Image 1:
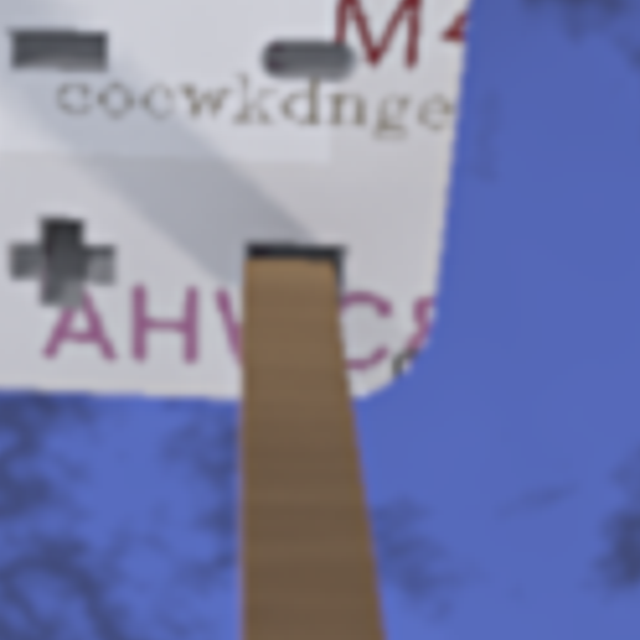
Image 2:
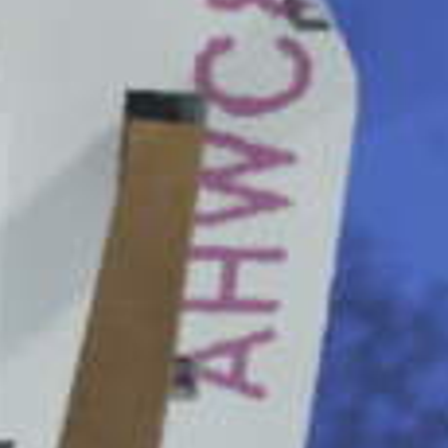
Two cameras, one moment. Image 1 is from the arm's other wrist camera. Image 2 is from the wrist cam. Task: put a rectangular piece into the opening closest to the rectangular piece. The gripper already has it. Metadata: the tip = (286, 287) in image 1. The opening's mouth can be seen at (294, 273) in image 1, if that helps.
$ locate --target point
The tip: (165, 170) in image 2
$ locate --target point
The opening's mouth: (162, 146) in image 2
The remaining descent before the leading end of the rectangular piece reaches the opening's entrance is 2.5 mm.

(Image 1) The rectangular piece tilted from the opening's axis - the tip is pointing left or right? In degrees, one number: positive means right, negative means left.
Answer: -1

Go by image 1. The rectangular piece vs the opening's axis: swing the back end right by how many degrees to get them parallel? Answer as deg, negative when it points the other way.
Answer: -1

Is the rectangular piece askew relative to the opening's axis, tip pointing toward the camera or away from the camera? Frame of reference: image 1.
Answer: Away

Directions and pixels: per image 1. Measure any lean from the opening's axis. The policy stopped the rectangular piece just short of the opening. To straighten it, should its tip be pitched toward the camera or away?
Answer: Its tip should be pitched toward the camera.

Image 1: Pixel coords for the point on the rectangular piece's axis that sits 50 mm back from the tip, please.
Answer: (304, 557)

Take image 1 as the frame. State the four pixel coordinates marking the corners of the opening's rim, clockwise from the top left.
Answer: (245, 241), (348, 245), (343, 304), (242, 300)

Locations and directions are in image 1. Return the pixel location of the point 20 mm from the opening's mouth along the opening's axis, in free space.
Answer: (299, 393)

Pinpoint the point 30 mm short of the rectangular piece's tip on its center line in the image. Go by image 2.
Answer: (127, 372)

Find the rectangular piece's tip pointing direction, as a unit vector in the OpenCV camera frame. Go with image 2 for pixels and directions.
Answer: [0.18, -0.43, 0.88]

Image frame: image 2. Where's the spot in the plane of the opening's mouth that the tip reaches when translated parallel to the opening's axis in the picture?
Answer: (162, 155)

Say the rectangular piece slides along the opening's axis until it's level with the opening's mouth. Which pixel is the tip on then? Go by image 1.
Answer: (286, 273)

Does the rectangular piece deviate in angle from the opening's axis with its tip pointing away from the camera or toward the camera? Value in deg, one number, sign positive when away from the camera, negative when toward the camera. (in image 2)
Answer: +3

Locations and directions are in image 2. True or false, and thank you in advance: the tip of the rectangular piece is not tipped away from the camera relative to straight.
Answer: False
